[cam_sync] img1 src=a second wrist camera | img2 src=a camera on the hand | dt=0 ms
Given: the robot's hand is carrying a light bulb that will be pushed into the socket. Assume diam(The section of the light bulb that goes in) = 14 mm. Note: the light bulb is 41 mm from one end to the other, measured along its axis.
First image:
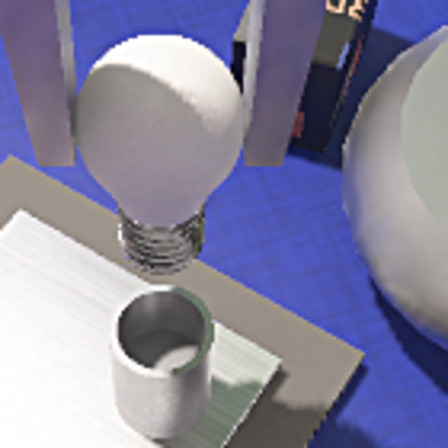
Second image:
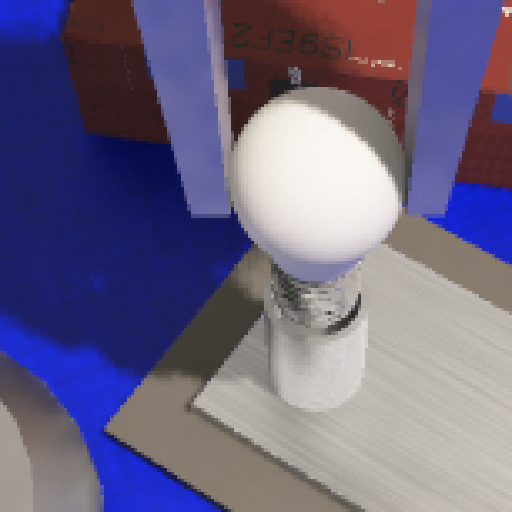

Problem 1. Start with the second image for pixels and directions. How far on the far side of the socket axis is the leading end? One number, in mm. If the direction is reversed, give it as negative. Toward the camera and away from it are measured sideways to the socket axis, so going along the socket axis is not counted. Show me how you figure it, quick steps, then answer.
The second image: leading end at [315, 289], socket at [316, 297]
The first image: leading end at [161, 240], socket at [161, 329]
Let g be the gap along the axis, d the offset away from the second image's camera, and s the offset to the right in the second image
s ≈ -0.1 mm
In the second image it looks 1.1 mm out along the axis: 0.51 g + 0.86 d = 1.1
In the first image it looks 14.4 mm out along the axis: 0.47 g - 0.88 d + 0.01 s = 14.4
Solving: g = 15.7 mm, d = -8.0 mm
Answer: -8.0

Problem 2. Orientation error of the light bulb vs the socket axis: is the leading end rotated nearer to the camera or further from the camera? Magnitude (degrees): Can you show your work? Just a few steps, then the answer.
If it were straight, the light bulb would be seen about 31° from end-on
It's seen about 30° from end-on
Its tail end leans 31 - 30 = 1° nearer to the camera, so its leading end points further from the camera
Answer: 1 deg further

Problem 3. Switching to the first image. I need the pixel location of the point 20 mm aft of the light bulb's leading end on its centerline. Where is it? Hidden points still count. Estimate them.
[160, 163]

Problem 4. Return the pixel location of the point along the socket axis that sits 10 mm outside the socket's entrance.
[160, 300]

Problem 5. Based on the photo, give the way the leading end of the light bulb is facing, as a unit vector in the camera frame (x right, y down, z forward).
[0.01, 0.45, 0.90]

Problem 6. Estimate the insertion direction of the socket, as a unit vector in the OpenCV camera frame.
[0.01, 0.43, 0.90]

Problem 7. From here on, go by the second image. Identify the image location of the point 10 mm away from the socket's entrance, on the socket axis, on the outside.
[316, 265]

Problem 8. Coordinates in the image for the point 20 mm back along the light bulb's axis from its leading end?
[317, 217]

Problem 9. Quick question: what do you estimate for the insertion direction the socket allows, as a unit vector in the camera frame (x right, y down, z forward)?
[-0.01, 0.40, 0.91]

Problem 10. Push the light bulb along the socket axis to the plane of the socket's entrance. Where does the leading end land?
[315, 338]

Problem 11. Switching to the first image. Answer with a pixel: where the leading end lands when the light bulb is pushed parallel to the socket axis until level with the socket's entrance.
[162, 289]
